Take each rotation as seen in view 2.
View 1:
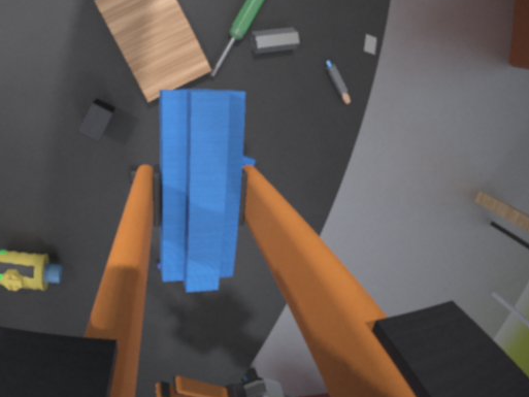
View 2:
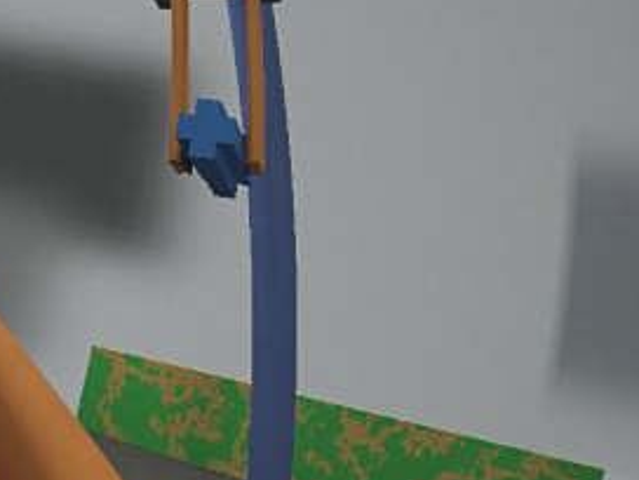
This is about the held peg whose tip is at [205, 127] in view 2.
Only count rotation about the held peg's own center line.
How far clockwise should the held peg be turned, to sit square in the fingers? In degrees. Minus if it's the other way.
-6.0
